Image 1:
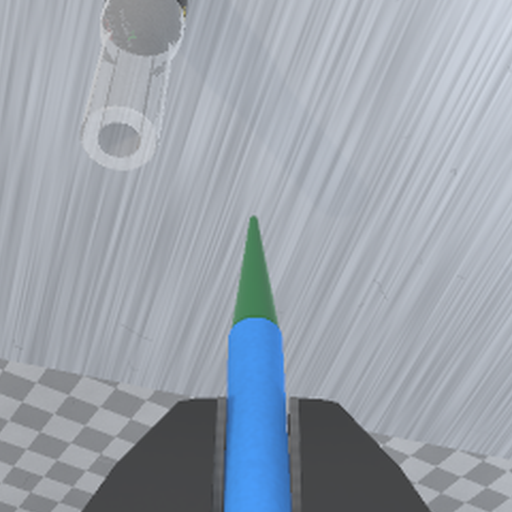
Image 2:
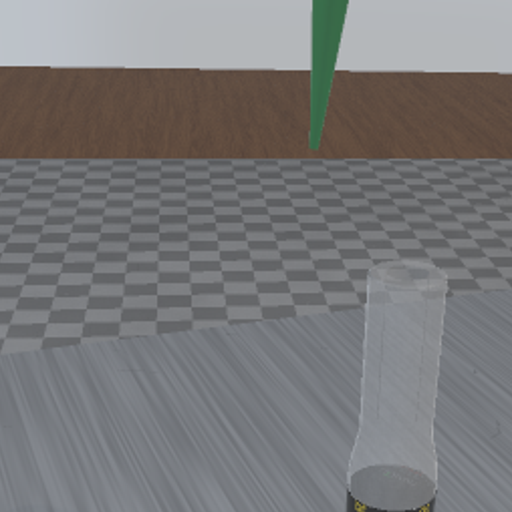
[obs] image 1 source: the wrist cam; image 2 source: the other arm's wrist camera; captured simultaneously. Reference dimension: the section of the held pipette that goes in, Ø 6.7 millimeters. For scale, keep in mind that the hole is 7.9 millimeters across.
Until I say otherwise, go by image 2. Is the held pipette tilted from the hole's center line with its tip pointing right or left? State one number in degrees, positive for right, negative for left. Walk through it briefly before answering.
Tip at (314, 148)
20 mm back along its center line: (329, 8)
If it were straight, that would be at (317, 3)
The difference has a component of 13.0 px right
At about 7.11 px/mm, that's 13.0 / 7.11 = 1.8 mm
Its rear end leans asin(1.8 / 20) = 5° that way, so its tip points left
So: -5

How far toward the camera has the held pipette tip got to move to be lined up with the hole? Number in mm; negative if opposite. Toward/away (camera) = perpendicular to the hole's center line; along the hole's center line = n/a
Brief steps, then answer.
Image 2: tip at (314, 148), hole at (407, 272)
Image 1: tip at (253, 219), hole at (119, 140)
Let g be the gap along the axis, d the offset away from image 2's camera, and s the offset to the right in image 2
s ≈ -16.5 mm
In image 2 it looks 17.7 mm out along the axis: 0.94 g + 0.34 d + 0.02 s = 17.7
In image 1 it looks 8.0 mm out along the axis: 0.59 g + 0.71 d - 0.38 s = 8.0
Solving: g = 26.2 mm, d = -19.3 mm
So: -19.3

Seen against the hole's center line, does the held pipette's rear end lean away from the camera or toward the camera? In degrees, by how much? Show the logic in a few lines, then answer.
If it were straight, the held pipette would be seen about 77° from end-on
It's seen about 69° from end-on
Its rear end leans 77 - 69 = 8° toward the camera, so its tip points away from the camera
So: toward, 8 degrees

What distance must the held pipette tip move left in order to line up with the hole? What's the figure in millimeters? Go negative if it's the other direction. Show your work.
Tip at (314, 148), hole at (407, 272)
Gap along the axis ≈ 25.8 mm
Pushed straight in, it lands at (310, 307)
Its miss has a component of 95.6 px left
Scale that way ≈ 5.78 px/mm
Offset = 95.6 / 5.78 = 16.5 mm
So: -16.5
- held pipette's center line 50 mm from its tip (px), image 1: (256, 441)
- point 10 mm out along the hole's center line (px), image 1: (112, 173)
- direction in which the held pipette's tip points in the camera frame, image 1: [-0.01, -0.51, 0.86]
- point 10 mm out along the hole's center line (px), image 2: (412, 218)
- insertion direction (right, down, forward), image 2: [-0.04, 0.85, 0.52]
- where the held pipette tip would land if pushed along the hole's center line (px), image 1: (254, 128)

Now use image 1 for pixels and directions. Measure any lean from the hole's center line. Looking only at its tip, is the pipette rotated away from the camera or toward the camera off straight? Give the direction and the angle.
Away from the camera, 9°

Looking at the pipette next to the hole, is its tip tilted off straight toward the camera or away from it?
Its tip is tilted off away from the camera.

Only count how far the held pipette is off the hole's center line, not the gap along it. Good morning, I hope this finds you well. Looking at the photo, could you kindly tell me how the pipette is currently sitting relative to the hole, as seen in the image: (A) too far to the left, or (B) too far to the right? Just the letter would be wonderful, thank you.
B

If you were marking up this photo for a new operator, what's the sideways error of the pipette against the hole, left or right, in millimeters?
Right, 24.3 mm
